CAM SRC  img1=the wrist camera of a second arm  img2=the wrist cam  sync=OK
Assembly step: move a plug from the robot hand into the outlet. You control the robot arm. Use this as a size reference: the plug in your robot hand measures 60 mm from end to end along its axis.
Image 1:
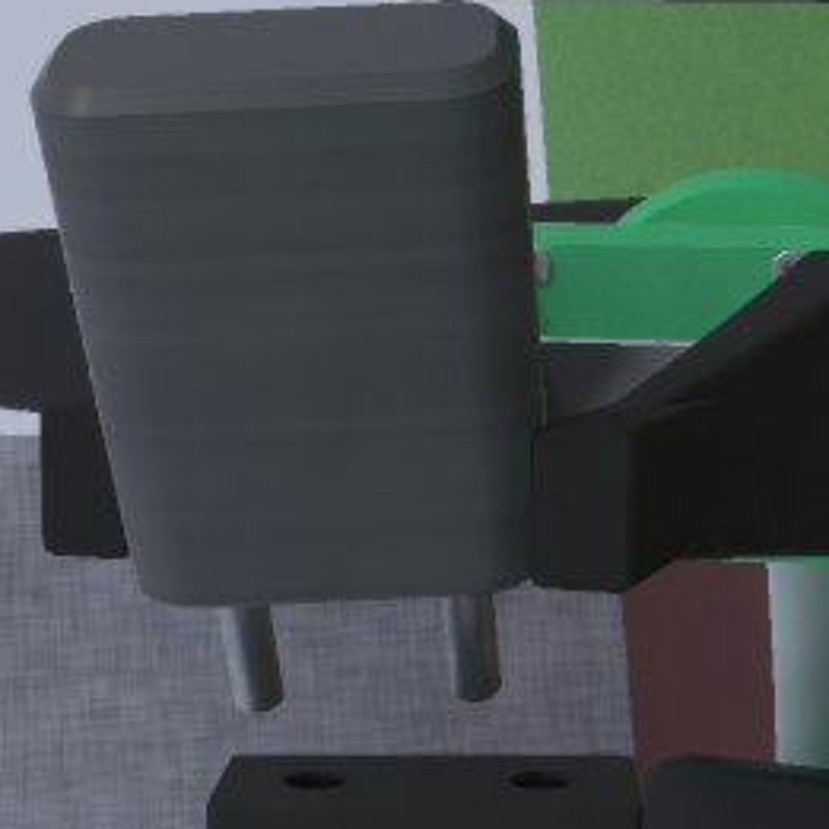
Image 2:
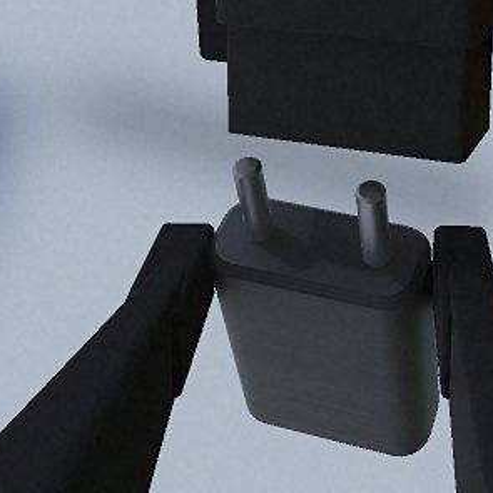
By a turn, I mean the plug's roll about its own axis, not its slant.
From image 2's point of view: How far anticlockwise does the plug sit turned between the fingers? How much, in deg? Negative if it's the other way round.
-17
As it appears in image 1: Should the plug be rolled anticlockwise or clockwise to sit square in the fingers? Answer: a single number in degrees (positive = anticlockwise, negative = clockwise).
-17
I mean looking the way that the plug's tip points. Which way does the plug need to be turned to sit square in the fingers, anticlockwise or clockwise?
Clockwise
